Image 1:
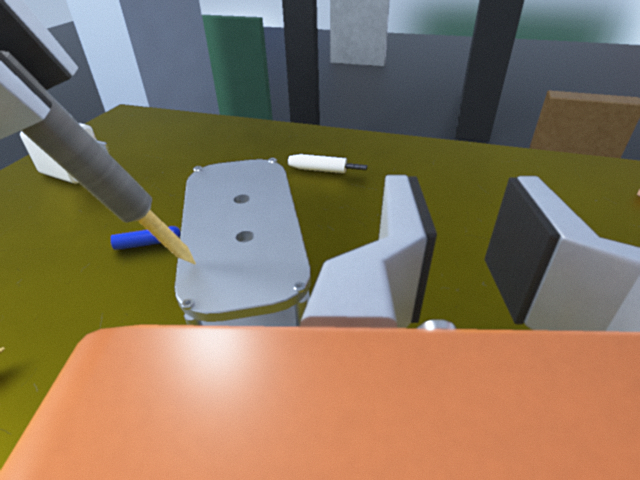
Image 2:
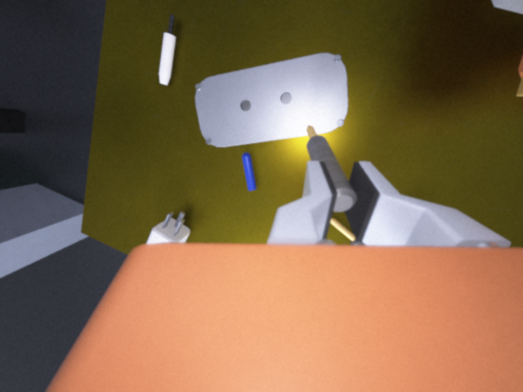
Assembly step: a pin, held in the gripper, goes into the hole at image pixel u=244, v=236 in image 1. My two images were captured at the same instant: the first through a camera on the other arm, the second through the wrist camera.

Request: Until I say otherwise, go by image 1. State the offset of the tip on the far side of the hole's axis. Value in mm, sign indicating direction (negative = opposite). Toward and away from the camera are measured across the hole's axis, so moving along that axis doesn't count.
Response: -10.8

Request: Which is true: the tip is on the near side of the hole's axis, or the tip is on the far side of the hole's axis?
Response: near side

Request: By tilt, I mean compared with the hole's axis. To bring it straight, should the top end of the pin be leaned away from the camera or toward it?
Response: Lean it 4 degrees away from the camera.

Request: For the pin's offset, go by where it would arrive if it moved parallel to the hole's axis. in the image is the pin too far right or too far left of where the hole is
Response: too far left

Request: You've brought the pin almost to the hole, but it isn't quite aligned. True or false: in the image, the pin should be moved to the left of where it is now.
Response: False

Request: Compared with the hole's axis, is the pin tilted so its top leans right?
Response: no

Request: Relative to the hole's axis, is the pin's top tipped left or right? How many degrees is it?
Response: 23° left
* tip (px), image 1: [194, 263]
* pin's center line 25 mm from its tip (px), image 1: [152, 223]
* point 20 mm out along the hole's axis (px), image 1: [238, 196]
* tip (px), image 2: [308, 125]
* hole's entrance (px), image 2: [286, 98]
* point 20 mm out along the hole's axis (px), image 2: [282, 93]
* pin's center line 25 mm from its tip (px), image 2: [314, 139]
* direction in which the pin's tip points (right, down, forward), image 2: [0.02, -0.60, 0.80]
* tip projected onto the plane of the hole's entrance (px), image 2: [308, 125]
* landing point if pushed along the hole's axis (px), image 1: [195, 264]

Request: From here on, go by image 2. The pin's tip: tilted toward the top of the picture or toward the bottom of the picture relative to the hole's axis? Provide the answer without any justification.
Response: up

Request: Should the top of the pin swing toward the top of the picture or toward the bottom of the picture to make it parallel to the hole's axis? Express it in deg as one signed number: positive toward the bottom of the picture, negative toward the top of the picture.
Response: -21

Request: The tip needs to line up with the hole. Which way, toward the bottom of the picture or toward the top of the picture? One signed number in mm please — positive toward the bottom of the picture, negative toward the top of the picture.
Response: -17.9

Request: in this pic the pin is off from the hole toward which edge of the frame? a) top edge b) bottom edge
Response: b
